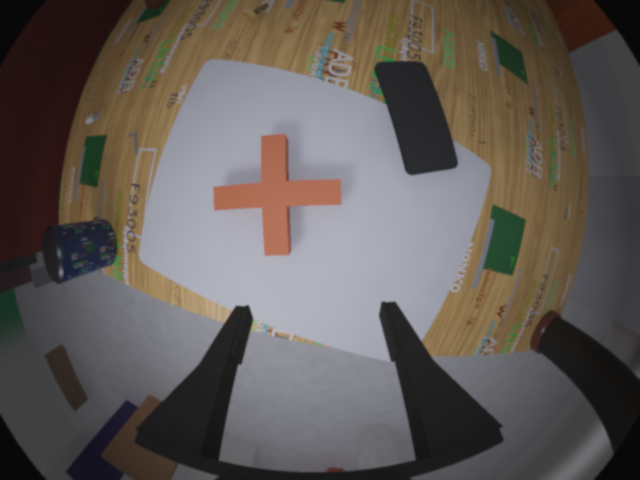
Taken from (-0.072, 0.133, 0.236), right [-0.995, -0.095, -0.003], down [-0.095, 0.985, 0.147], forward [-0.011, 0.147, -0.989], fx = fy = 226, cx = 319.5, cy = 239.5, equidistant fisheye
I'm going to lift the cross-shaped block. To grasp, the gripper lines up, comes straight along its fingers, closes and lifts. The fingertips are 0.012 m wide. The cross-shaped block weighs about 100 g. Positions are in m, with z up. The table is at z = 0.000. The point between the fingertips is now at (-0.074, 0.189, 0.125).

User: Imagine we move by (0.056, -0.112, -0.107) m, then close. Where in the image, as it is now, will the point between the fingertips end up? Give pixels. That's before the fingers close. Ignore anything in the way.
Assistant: (272, 146)

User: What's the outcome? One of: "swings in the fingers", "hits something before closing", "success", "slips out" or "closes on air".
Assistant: success
